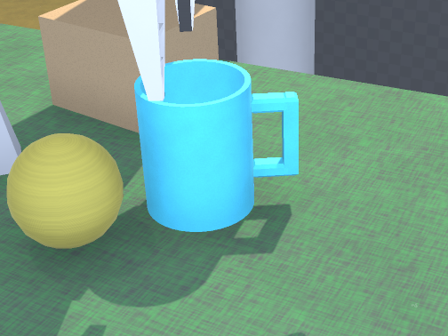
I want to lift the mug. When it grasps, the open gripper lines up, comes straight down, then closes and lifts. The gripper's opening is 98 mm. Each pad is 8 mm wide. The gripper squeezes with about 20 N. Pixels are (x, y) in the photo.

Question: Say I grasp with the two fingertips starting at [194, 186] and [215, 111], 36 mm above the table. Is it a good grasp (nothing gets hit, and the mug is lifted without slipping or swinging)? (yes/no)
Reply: yes
